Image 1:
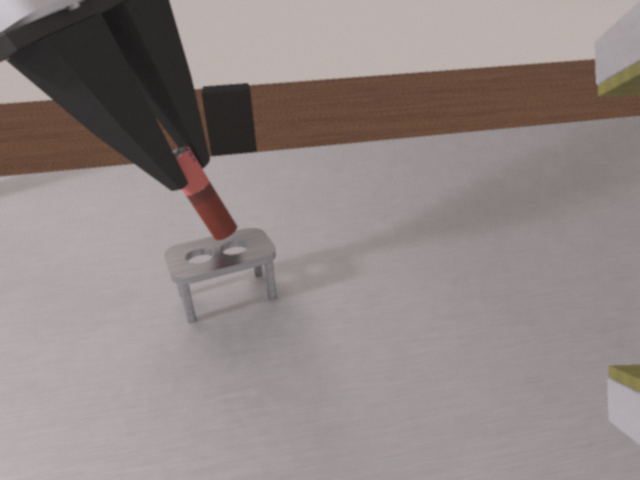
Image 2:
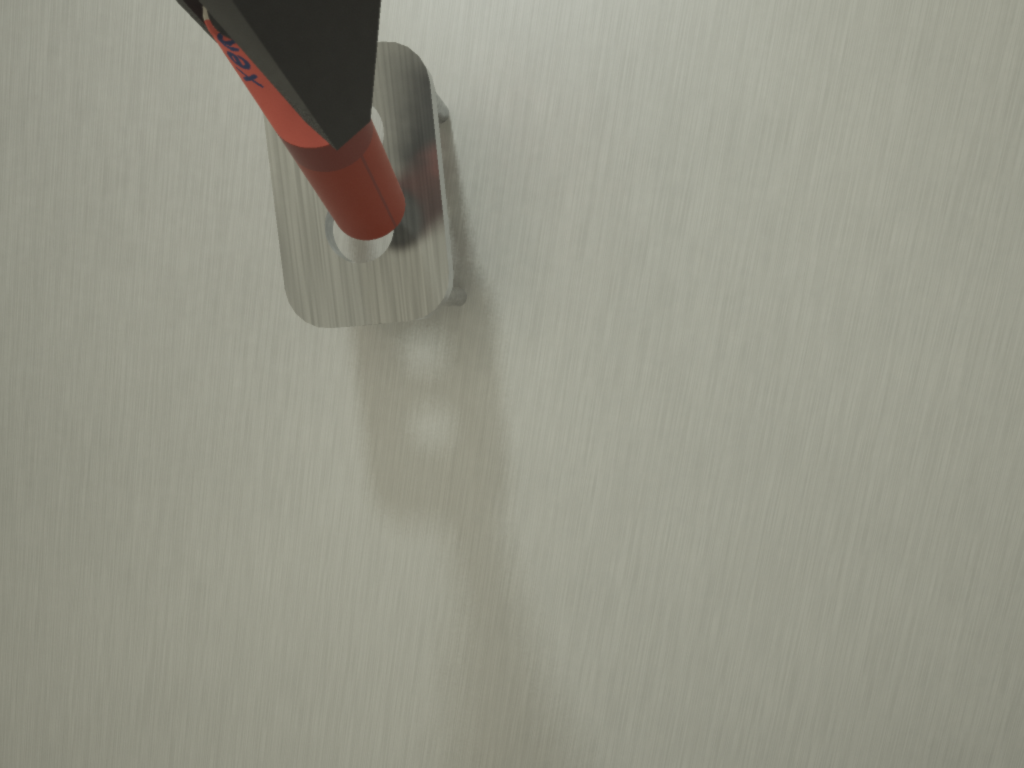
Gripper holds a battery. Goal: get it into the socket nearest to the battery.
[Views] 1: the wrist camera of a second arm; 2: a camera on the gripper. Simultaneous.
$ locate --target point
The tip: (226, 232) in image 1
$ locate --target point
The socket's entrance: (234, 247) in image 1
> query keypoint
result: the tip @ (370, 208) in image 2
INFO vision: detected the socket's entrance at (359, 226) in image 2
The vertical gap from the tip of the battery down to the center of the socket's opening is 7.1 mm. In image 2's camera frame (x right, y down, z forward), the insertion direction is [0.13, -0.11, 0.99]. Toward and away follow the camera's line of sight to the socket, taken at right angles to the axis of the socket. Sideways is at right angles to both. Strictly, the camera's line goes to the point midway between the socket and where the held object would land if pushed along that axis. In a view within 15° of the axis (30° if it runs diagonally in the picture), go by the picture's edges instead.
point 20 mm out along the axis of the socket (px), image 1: (229, 214)
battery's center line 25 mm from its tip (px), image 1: (202, 195)
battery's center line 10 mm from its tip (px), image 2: (354, 180)
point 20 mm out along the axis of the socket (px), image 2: (317, 212)
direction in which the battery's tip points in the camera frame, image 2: [0.06, 0.26, 0.97]
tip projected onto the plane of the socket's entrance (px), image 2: (382, 213)
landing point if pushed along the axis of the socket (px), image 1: (227, 243)
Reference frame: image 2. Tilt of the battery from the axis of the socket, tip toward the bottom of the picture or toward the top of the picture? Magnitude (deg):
21° down
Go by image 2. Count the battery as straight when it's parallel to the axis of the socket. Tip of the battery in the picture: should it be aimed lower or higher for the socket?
higher
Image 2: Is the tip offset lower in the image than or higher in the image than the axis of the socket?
higher
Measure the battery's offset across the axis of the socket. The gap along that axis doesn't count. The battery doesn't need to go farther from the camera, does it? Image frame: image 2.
Yes, it does.
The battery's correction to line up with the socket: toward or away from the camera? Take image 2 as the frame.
Away
